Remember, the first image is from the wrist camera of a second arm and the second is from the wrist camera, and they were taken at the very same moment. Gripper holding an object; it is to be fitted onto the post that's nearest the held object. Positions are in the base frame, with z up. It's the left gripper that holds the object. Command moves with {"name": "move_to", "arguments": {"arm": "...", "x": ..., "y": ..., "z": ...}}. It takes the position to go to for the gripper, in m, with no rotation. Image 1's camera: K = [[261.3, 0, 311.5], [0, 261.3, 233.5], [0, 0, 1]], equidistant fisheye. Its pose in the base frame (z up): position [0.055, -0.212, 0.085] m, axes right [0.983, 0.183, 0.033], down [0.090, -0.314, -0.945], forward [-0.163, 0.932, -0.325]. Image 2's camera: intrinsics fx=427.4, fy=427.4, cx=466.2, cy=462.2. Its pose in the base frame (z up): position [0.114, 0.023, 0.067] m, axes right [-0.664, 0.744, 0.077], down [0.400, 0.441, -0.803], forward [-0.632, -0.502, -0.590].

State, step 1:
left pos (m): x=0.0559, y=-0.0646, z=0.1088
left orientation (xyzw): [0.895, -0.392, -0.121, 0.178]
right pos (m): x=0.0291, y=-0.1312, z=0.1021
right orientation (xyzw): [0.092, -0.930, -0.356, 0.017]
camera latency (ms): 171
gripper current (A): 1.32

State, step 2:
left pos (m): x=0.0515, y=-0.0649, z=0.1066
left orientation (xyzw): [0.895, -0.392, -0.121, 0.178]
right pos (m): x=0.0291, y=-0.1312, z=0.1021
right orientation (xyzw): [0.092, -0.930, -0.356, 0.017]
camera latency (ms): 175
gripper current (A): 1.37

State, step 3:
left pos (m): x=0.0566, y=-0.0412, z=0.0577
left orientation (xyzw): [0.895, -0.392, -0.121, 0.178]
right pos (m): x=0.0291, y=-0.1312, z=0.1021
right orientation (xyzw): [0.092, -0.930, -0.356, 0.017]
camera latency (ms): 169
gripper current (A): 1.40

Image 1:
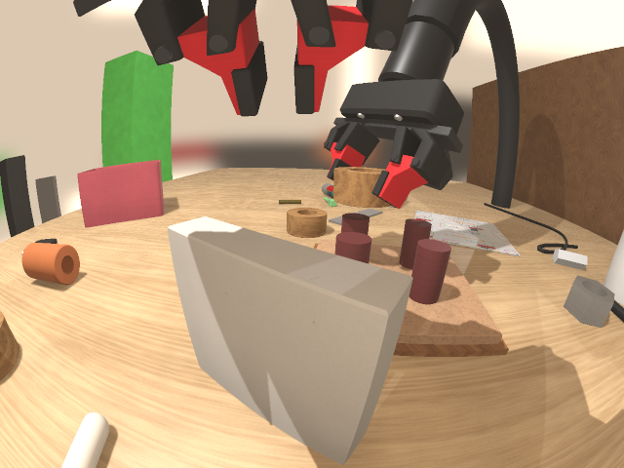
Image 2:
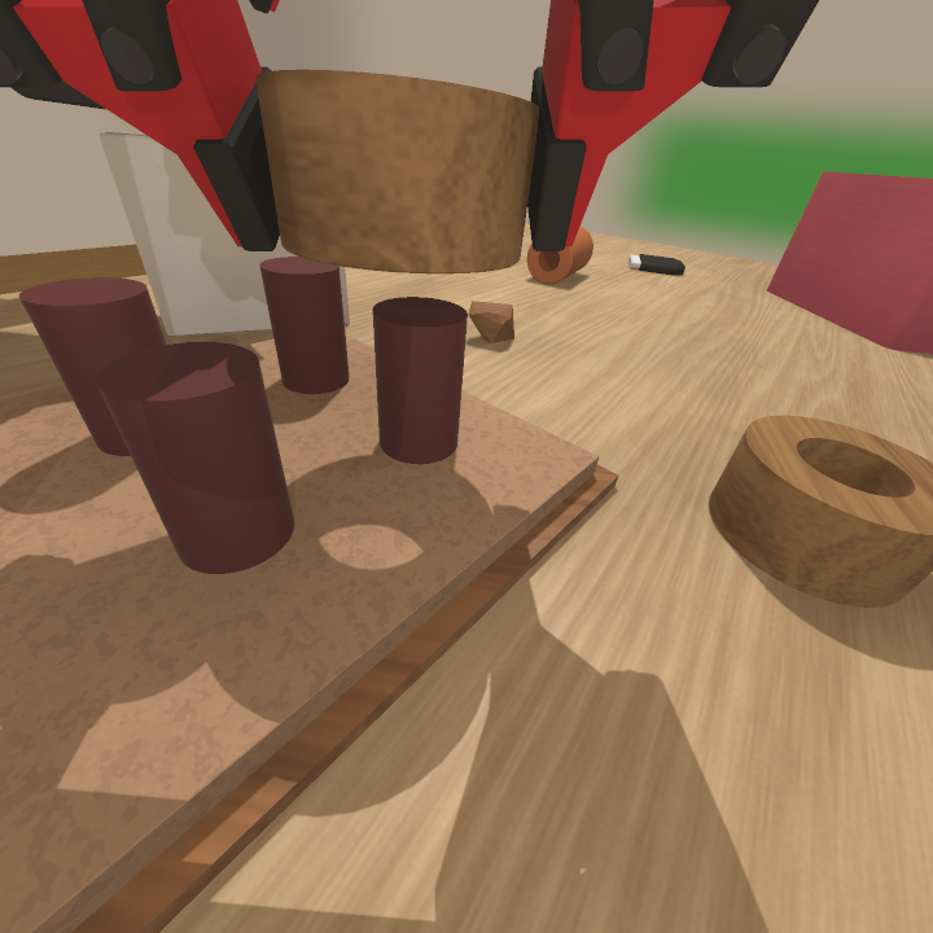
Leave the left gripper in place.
{"name": "move_to", "arguments": {"arm": "left", "x": 0.0566, "y": -0.0412, "z": 0.0577}}
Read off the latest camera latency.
169 ms
